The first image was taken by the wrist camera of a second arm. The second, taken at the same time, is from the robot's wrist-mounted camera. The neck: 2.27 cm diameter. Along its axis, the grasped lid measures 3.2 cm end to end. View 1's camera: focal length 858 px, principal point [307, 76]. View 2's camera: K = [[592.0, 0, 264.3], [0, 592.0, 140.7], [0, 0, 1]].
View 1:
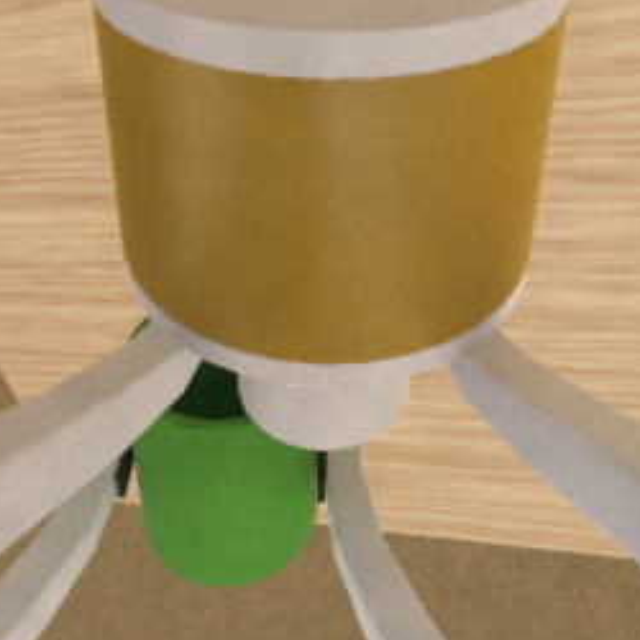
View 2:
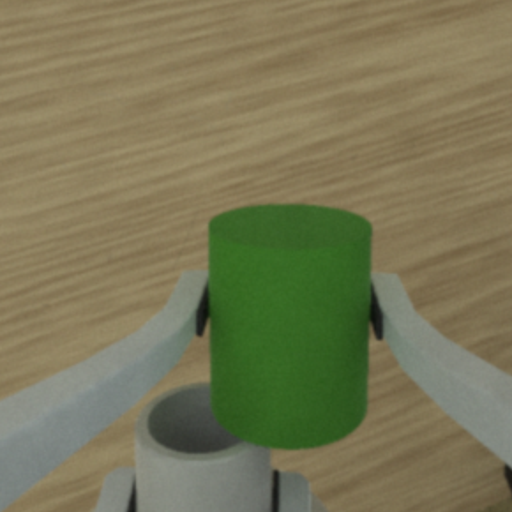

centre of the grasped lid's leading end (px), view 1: [222, 349]
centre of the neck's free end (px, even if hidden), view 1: [323, 380]
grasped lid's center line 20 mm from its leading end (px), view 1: [227, 448]
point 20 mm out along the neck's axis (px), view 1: [322, 481]
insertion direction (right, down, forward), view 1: [0.00, -0.89, -0.46]
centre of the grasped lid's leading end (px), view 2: [288, 400]
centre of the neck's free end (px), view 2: [203, 417]
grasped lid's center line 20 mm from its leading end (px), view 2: [289, 291]
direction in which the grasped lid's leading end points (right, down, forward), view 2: [0.00, 0.99, 0.14]
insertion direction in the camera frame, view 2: [0.00, 0.99, 0.14]
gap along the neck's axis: 0 mm
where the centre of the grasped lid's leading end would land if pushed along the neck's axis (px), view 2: [288, 400]
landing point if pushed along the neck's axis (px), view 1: [221, 348]

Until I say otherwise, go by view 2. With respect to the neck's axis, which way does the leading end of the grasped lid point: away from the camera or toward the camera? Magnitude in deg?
0°

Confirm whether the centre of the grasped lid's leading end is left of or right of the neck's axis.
right

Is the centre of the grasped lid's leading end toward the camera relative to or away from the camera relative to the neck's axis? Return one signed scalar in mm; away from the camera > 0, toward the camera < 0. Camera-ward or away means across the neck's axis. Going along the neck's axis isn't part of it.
4

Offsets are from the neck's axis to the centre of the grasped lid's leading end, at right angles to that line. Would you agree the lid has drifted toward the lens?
No

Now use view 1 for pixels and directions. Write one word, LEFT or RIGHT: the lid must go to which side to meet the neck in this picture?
RIGHT

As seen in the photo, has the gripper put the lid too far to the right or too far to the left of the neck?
It has put it too far to the left.
